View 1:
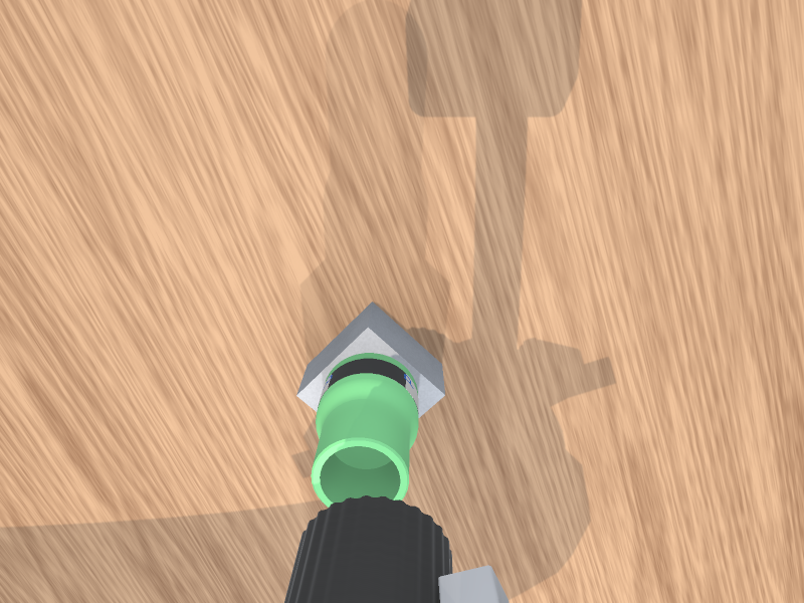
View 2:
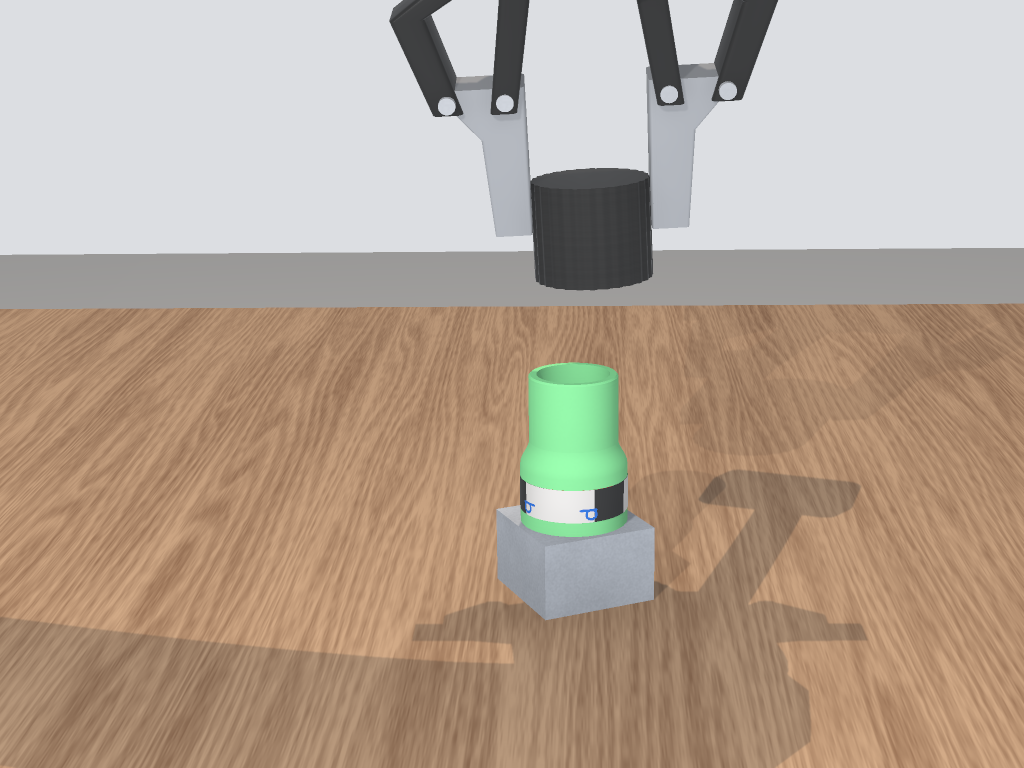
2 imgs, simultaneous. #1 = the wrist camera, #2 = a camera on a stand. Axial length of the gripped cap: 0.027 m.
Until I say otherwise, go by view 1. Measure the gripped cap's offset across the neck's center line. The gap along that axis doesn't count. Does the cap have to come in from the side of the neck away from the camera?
No
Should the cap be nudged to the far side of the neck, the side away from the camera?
Yes
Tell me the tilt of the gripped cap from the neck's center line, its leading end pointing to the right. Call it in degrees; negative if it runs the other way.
+1
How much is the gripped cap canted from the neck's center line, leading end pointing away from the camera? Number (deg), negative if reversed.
-3
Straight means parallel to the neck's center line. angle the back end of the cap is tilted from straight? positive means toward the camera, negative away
-3°
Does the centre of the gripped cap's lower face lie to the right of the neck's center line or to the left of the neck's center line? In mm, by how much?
Right, 5.3 mm
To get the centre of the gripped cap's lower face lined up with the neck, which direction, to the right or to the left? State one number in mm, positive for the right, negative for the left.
-5.3
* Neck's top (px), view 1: (360, 480)
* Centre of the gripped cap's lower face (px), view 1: (375, 555)
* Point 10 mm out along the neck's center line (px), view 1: (356, 506)
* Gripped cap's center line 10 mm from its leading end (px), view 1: (371, 595)
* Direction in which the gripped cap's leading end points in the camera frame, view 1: [0.05, -0.41, 0.91]
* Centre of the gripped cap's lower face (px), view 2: (594, 276)
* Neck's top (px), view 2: (573, 373)
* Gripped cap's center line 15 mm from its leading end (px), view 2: (591, 222)
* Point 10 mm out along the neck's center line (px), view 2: (573, 338)
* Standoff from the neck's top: 27.5 mm
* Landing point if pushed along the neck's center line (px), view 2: (594, 373)
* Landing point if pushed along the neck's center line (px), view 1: (381, 473)
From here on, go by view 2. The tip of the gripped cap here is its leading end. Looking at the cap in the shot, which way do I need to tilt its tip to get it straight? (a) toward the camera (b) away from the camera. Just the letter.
a
